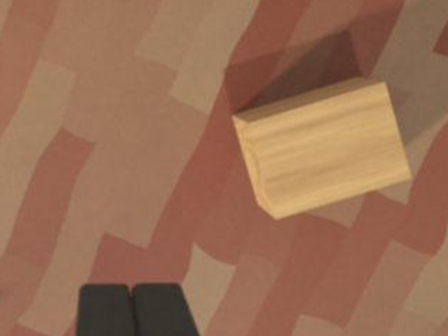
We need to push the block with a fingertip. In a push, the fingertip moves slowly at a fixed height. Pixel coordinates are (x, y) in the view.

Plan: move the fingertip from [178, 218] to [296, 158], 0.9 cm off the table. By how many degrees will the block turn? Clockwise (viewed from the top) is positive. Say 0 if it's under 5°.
0
